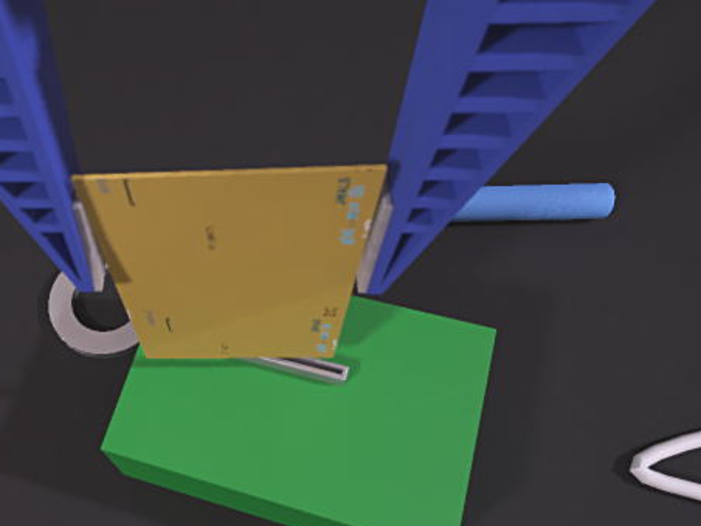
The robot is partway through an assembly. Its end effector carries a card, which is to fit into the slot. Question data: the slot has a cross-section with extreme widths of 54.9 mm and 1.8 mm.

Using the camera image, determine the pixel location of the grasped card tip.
(238, 356)
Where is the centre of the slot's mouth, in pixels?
(250, 348)
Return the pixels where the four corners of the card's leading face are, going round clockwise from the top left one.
(151, 355), (327, 354), (327, 357), (151, 358)
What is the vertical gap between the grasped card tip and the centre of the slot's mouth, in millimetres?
3.5
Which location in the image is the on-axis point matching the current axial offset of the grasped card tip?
(250, 343)
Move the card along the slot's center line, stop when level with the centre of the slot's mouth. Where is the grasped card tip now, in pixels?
(238, 361)
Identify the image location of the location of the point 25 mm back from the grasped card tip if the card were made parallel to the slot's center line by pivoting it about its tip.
(235, 320)
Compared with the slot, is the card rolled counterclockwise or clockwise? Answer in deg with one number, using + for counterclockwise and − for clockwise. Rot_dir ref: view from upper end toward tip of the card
16
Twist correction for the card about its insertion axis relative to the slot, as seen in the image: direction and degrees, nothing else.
clockwise 16°
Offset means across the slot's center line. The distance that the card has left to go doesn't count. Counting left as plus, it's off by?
3.8 mm
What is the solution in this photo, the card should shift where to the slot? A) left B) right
B
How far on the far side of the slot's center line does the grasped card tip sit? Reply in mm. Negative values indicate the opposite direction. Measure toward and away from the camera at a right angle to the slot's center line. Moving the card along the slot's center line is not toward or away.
-3.9
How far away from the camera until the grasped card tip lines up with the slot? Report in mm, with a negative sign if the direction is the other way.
3.9
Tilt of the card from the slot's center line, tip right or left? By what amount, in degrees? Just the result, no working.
0°
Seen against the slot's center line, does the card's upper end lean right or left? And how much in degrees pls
0°
